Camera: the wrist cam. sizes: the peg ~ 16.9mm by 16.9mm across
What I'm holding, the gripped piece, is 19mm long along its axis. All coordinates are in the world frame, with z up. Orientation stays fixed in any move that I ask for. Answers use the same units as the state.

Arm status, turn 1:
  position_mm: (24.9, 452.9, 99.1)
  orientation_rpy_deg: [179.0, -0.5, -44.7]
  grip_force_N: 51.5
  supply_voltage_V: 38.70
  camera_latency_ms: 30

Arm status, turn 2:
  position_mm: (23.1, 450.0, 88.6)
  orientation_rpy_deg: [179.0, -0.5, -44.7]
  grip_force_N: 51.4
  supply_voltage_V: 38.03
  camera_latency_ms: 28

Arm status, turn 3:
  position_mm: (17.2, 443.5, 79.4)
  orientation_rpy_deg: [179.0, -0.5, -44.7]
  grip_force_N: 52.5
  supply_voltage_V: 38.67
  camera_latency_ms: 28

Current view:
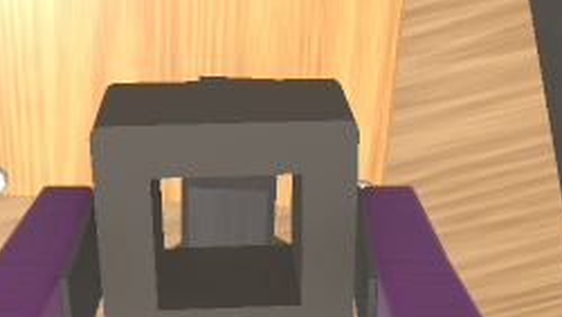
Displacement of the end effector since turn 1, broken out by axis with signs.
(-7.7, -9.4, -19.7)
